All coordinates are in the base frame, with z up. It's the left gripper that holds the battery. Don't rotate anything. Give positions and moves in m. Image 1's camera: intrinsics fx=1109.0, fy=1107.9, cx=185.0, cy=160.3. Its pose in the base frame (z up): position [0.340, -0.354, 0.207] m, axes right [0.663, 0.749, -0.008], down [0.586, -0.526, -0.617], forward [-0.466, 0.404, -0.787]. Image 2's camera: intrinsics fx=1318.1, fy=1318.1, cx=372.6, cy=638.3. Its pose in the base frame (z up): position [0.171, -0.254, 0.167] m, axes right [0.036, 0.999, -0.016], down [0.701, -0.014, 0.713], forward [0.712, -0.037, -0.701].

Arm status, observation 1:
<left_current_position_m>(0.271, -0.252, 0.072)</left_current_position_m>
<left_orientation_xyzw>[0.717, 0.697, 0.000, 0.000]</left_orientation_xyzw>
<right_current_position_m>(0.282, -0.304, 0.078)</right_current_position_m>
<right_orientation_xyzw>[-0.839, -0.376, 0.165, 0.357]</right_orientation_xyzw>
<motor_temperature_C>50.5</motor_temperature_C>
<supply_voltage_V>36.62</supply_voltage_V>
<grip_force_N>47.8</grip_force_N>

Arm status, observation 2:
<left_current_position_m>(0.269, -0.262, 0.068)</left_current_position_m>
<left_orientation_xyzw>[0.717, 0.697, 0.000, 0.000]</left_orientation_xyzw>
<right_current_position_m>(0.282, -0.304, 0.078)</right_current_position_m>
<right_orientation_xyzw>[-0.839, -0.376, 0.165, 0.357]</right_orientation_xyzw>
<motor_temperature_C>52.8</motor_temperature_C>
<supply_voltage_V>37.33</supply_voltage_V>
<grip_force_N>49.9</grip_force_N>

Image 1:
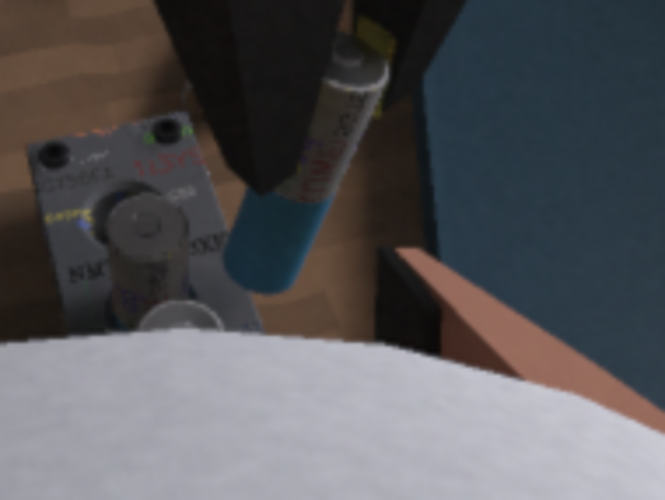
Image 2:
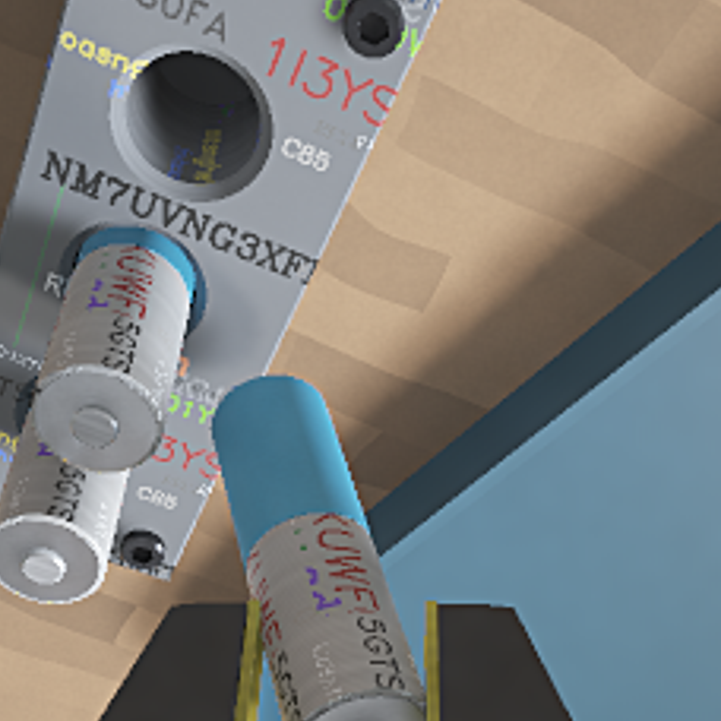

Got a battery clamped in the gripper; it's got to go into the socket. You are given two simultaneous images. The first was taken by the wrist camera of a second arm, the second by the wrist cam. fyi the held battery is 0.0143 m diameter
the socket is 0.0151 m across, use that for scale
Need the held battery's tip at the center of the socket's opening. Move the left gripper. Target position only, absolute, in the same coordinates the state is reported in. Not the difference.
(0.237, -0.268, 0.056)
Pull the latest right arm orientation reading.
[-0.839, -0.376, 0.165, 0.357]
